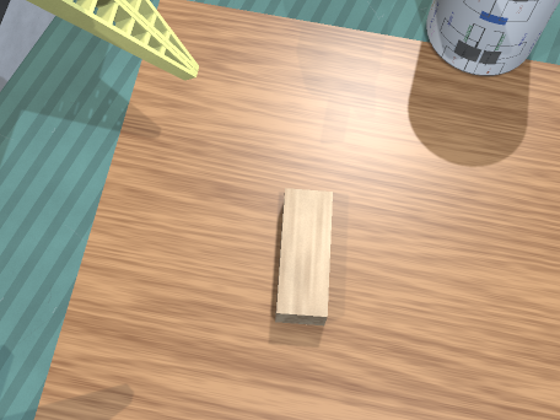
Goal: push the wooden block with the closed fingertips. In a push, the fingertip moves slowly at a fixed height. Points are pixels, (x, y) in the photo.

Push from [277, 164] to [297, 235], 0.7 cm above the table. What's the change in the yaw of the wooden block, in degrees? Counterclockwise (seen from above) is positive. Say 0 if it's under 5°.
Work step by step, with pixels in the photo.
In the photo, it goes mostly down.
The center of mass is at [304, 256].
The push's line passes through the center of mass.
Pushing down, through the center of mass, slides it with almost no turn.
Answer: 0
